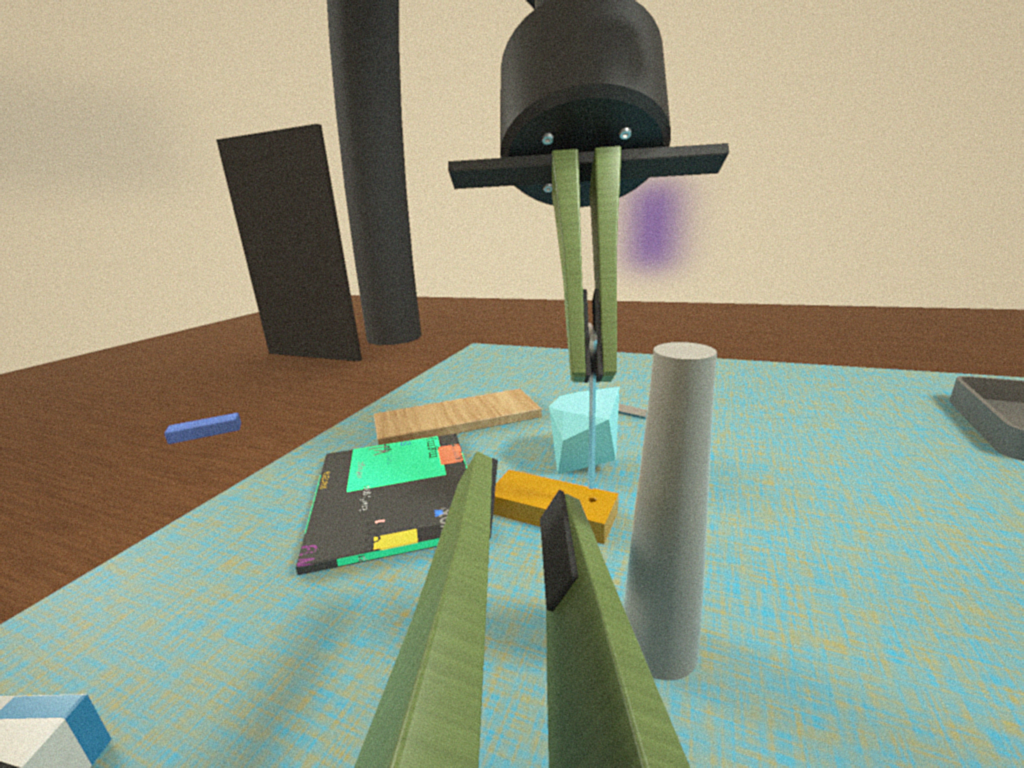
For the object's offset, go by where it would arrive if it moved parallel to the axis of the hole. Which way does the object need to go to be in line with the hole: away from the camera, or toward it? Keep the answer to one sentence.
It needs to go away from the camera.
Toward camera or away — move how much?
3 mm away from the camera.
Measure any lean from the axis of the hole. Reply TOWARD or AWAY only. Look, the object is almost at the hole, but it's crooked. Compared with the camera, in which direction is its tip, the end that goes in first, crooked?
TOWARD
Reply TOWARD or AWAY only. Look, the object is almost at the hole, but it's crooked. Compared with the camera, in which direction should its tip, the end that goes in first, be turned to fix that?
AWAY
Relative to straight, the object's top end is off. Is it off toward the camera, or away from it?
away
